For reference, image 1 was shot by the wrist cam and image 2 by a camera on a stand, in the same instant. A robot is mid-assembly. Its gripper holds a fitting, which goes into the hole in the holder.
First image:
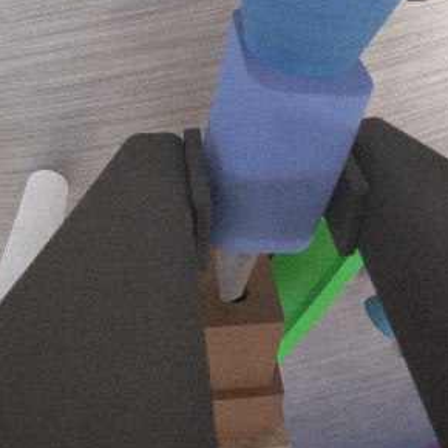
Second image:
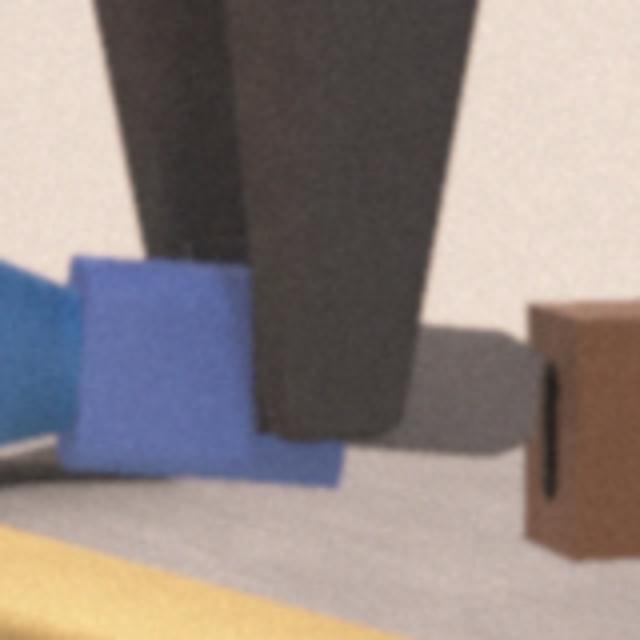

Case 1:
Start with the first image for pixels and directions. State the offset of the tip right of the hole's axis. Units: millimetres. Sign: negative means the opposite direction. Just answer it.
-1.0
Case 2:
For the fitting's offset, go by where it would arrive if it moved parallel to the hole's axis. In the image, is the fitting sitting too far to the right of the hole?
No
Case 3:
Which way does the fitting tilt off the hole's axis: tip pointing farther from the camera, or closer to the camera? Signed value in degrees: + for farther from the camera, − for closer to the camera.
4.1
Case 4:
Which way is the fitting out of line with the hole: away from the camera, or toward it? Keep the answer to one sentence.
It is out of line toward the camera.
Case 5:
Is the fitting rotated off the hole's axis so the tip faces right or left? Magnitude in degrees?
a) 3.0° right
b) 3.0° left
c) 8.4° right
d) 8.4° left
d
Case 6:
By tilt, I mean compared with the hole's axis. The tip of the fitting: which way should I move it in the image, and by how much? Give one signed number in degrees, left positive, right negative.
-8.4°
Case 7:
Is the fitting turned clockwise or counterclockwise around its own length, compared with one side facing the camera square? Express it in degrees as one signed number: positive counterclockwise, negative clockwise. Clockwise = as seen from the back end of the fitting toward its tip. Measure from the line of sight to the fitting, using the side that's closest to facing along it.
21.0
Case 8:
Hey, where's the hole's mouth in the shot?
(231, 272)
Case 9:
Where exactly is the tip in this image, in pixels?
(224, 280)
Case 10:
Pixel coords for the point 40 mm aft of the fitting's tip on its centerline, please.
(299, 48)
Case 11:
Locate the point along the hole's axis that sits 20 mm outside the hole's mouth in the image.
(241, 171)
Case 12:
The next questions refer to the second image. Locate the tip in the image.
(535, 397)
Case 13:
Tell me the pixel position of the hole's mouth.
(550, 431)
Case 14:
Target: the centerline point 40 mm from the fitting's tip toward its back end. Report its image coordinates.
(72, 361)
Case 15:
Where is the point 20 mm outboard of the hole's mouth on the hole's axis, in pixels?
(331, 442)
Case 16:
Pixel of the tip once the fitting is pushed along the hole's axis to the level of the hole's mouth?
(557, 396)
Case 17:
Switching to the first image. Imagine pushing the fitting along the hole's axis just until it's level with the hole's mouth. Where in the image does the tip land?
(223, 289)
